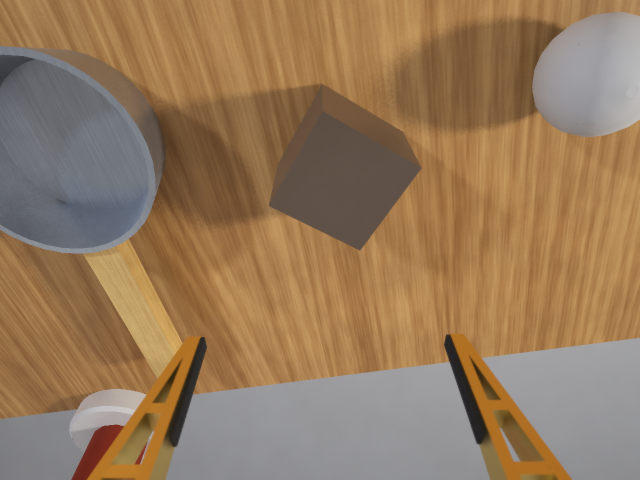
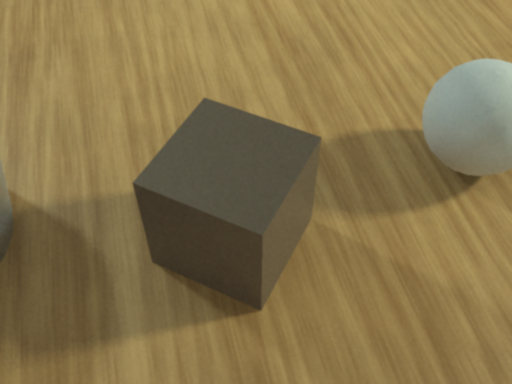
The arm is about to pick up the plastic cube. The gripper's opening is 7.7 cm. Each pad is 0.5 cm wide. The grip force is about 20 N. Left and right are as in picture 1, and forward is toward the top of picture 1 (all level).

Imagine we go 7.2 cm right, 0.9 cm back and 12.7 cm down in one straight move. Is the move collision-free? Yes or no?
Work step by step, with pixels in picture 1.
Path of the gripper's tip: (325, 340) to (446, 193)
Height above the table: 14.6 cm to 1.9 cm
After 10.6 cm, a finger hits the plastic cube at (350, 223).
Answer: No
